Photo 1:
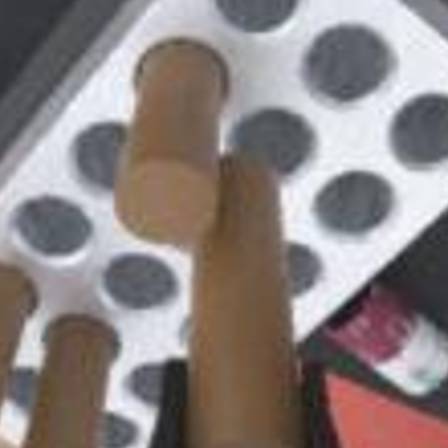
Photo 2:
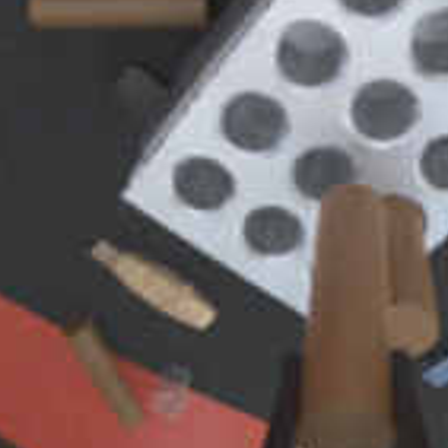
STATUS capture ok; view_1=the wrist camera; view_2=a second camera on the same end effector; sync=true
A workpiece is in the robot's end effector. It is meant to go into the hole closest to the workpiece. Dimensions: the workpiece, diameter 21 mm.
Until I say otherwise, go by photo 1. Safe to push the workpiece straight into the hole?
Not yet. Move the workpiece 9.1 mm right and 0.8 mm away from the camera. Then push it straight in.
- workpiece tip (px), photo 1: (237, 188)
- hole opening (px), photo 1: (272, 148)
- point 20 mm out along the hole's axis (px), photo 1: (274, 189)
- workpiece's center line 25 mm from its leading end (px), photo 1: (238, 249)
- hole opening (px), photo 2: (324, 177)
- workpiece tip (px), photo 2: (352, 212)
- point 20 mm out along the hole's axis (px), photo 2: (322, 209)
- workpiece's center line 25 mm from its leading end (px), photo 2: (350, 259)
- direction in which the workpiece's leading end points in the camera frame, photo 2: [0.02, -0.44, 0.90]
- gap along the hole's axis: 20.7 mm
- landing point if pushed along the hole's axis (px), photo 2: (351, 179)
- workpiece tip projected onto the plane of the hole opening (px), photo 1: (237, 146)
